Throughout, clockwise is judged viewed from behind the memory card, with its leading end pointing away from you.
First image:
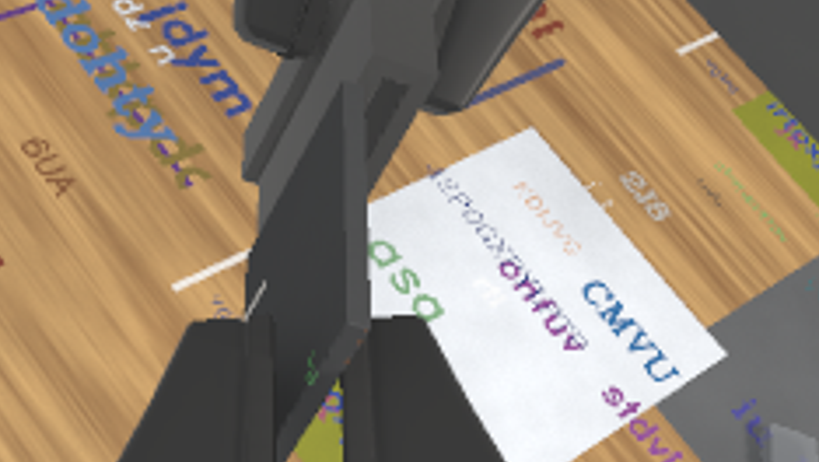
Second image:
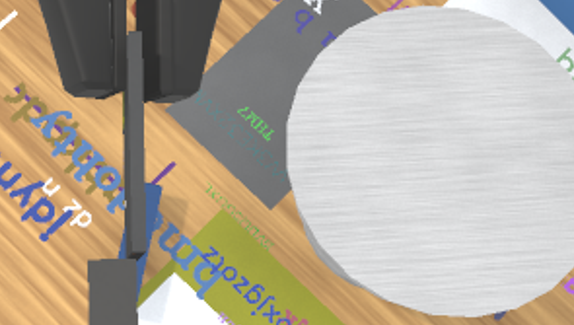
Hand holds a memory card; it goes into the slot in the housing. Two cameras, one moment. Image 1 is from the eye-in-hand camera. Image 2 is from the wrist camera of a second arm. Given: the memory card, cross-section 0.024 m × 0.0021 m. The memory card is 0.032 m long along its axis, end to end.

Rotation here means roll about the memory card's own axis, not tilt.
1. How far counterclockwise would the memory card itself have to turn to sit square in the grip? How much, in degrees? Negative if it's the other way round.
24
